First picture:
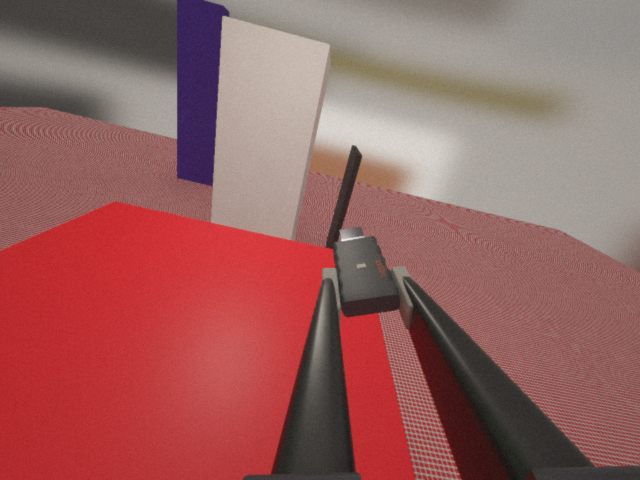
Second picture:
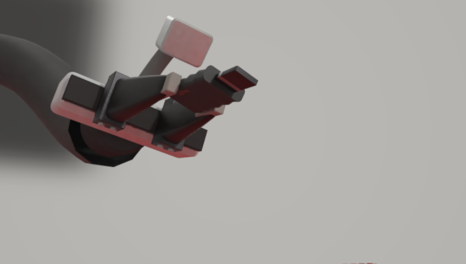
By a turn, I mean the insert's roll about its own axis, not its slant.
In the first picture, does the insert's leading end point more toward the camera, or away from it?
away
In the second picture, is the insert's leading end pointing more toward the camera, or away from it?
toward
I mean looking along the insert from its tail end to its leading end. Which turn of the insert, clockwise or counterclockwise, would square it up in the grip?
clockwise
